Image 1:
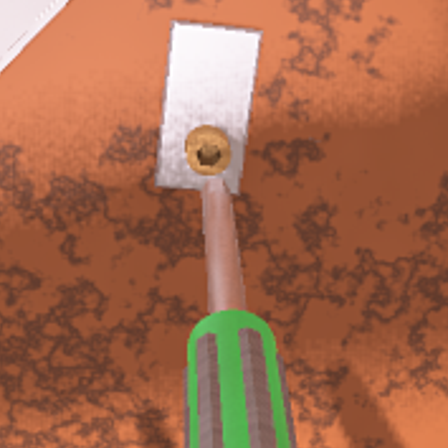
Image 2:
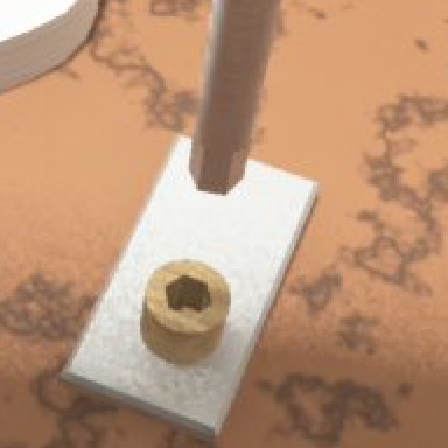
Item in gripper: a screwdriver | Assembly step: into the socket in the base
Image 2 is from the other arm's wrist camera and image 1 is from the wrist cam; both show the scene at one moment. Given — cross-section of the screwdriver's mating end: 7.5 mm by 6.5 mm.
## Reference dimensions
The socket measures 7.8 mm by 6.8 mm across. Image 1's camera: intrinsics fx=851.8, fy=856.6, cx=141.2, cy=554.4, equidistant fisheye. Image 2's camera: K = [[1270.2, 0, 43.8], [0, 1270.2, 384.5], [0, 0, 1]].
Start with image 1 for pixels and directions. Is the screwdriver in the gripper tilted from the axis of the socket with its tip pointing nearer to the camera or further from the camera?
nearer
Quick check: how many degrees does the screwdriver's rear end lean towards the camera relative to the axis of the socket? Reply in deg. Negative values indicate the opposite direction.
-2
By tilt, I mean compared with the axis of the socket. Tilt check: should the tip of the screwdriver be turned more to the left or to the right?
left
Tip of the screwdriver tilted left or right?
Right
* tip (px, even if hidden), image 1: (215, 189)
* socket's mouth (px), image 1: (208, 155)
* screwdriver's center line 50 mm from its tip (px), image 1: (225, 280)
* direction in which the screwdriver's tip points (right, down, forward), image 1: [0.03, -0.73, 0.68]
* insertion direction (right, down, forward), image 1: [0.01, -0.70, 0.71]
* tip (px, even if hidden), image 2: (215, 175)
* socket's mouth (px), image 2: (188, 295)
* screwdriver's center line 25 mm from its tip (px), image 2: (237, 50)
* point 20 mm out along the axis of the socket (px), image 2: (205, 220)
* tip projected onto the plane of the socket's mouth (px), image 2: (187, 294)
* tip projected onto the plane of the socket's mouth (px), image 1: (208, 154)
